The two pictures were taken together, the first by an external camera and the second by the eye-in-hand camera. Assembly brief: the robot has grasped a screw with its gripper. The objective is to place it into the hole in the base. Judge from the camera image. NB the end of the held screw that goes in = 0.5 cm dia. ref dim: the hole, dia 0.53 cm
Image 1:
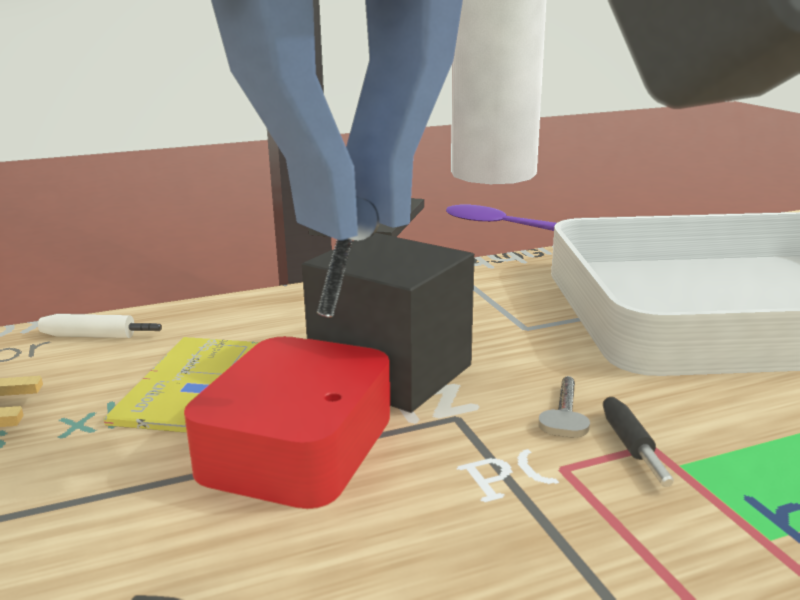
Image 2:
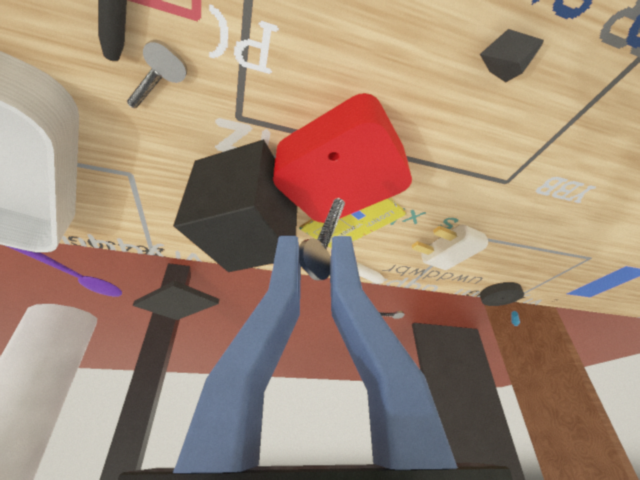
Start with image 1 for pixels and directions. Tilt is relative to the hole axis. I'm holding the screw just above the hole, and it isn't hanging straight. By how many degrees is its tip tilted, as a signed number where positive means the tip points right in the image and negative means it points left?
-17°
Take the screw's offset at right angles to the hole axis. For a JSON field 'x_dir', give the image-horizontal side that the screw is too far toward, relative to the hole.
left
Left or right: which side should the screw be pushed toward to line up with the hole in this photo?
right
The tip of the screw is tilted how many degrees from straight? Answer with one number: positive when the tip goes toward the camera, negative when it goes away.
+10°
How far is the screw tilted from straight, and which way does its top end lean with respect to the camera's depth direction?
10 degrees, top end away from the camera
